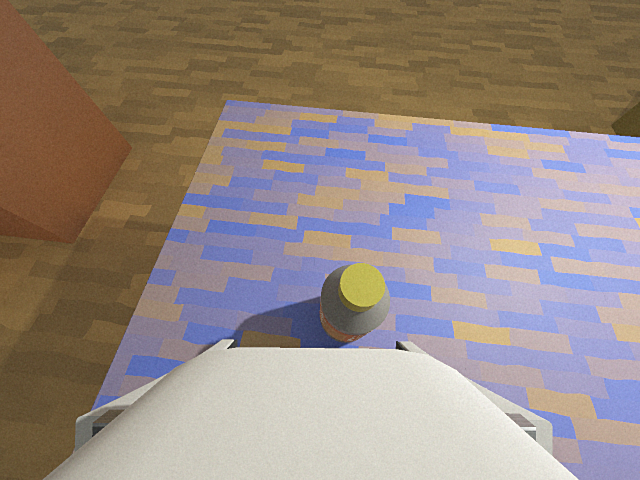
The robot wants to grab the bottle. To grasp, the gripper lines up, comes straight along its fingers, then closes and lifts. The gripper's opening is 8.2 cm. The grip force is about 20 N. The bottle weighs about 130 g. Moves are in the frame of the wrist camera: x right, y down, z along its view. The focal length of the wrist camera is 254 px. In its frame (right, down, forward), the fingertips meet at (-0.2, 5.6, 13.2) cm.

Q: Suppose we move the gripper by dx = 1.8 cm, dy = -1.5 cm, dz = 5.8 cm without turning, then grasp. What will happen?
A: It's held firmly, and lifts cleanly.

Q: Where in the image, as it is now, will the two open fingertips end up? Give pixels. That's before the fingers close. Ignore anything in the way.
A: (287, 294) and (396, 295)

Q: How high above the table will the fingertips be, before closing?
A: 7.4 cm
